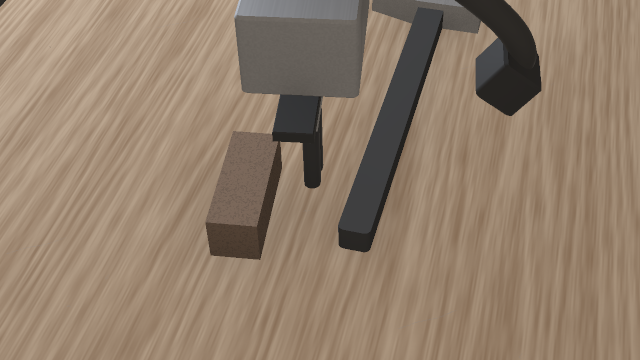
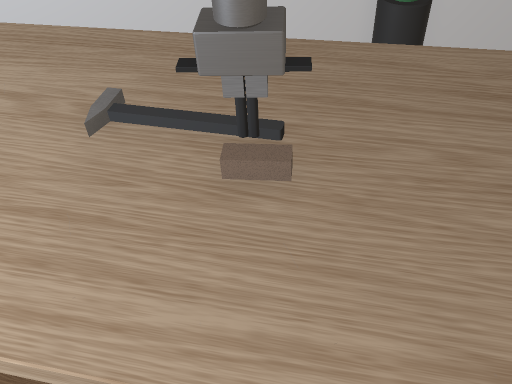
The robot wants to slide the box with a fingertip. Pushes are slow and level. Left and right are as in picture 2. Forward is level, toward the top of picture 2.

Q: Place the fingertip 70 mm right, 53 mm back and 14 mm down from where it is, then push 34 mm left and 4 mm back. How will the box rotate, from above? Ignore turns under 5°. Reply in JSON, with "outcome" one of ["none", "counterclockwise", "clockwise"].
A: {"outcome": "clockwise"}
